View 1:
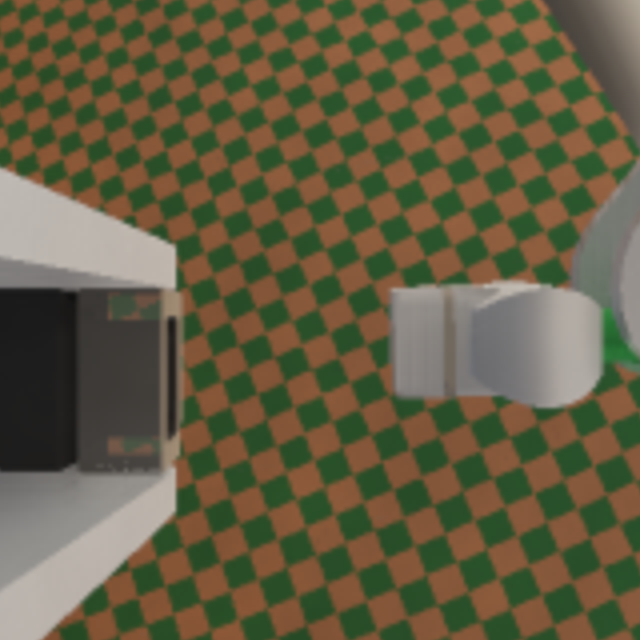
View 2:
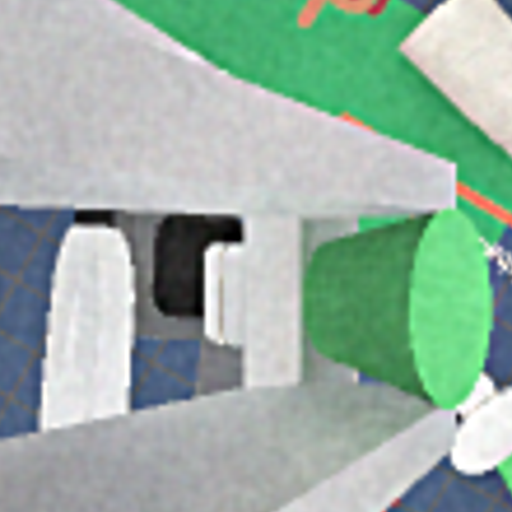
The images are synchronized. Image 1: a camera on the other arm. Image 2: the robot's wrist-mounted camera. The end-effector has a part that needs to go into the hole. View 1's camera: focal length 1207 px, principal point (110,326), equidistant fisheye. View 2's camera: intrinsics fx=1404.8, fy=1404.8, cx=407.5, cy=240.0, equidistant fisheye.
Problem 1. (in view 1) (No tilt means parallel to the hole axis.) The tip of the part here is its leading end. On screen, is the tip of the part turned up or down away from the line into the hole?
down
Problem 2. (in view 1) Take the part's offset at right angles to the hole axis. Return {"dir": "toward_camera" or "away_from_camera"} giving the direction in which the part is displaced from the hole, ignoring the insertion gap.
{"dir": "toward_camera"}
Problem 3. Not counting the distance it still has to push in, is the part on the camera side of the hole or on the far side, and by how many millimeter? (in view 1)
On the camera side, 3.2 mm.
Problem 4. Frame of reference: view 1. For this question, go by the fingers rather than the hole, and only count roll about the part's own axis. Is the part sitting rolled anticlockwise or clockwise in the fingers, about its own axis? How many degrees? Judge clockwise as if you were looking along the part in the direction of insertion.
0°
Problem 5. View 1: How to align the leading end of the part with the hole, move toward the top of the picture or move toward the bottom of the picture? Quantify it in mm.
down, 3.7 mm
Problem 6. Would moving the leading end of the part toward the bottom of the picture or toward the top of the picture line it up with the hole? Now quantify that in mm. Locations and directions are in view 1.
down, 3.7 mm
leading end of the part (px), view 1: (392,341)
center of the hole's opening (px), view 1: (172,377)
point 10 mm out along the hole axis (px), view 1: (268,378)
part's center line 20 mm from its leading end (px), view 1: (587,335)
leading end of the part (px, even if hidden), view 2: (248,292)
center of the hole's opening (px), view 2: (201,266)
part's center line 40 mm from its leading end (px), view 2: (435,307)
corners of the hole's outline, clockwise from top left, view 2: (158,214), (248,221), (243,317), (153,313)
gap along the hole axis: 22.6 mm
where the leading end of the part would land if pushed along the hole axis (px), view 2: (172,291)
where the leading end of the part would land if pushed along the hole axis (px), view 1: (168,341)
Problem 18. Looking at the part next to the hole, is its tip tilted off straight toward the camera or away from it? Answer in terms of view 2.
Its tip is tilted off away from the camera.
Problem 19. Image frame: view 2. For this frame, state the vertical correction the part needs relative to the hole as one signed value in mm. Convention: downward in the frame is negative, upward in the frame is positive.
+3.0 mm
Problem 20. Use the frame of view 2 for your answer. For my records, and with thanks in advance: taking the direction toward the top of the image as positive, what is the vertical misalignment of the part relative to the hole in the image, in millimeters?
-3.0 mm
